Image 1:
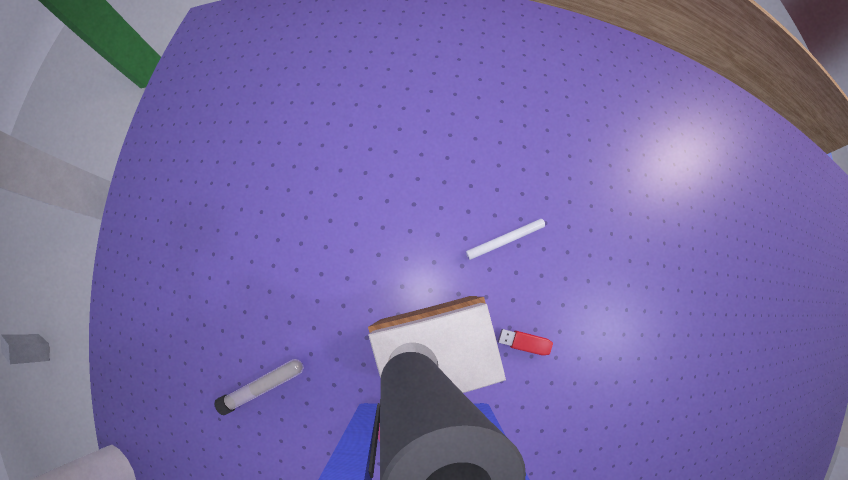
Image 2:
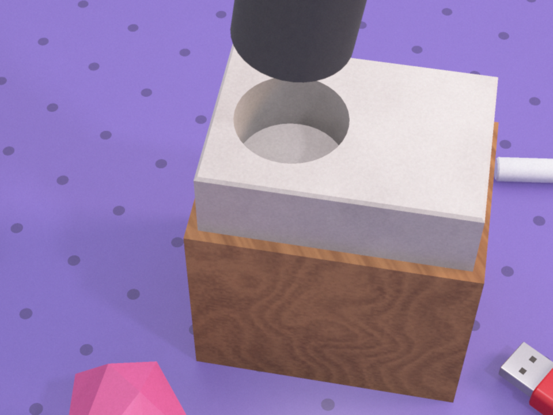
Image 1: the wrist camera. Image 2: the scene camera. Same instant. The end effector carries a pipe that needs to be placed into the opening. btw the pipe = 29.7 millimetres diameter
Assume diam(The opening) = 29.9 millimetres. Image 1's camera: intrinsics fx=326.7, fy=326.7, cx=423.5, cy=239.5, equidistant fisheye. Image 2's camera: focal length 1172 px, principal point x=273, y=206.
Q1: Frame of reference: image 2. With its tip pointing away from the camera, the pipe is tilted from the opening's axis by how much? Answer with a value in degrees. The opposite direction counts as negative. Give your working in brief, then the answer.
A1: If it were straight, the pipe would be seen about 45° from end-on
It's seen about 45° from end-on
Its rear end leans 45 - 45 = 0°
So: 0
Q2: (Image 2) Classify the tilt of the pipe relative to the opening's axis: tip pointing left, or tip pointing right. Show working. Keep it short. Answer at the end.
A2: Tip at x=292, y=35
10 mm back along its center line: x=298, y=4
If it were straight, that would be at x=293, y=4
The difference has a component of 5.7 px right
At about 4.36 px/mm, that's 5.7 / 4.36 = 1.3 mm
Its rear end leans asin(1.3 / 10) = 7° that way, so its tip points left
So: left
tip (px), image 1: x=410, y=380
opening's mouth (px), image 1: x=412, y=367
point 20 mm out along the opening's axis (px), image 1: x=411, y=375
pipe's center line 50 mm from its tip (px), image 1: x=423, y=412
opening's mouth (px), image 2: x=291, y=118
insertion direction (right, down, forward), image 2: [0.00, 0.60, 0.80]
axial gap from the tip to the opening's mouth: 29.6 mm
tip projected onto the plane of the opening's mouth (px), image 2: x=291, y=118
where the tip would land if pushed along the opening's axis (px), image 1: x=412, y=367
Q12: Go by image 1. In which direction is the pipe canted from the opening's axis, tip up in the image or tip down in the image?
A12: down
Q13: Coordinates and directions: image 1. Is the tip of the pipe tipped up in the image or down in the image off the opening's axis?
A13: down
